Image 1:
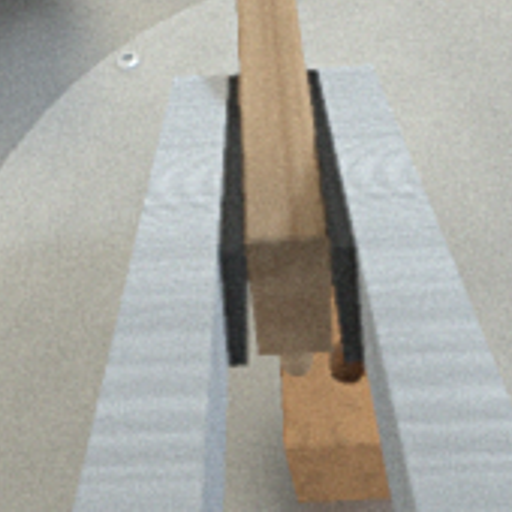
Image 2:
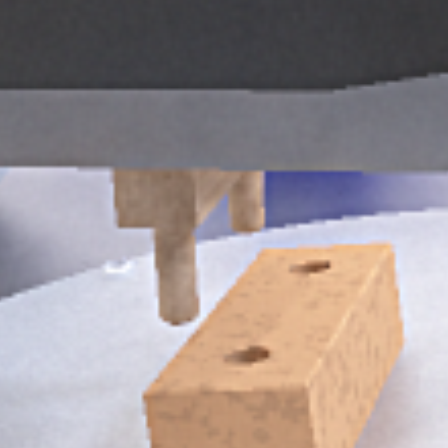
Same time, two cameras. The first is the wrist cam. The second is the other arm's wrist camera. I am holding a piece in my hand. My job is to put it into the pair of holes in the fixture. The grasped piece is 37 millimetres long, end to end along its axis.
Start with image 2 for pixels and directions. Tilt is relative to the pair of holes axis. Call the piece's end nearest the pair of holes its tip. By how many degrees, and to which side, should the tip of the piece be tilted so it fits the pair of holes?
4° to the right
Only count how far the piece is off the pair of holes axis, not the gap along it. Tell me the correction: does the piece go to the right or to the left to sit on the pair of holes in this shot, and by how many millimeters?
To the right, 7.5 millimeters
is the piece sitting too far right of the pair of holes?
no
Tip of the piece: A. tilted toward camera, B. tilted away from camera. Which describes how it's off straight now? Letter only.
B
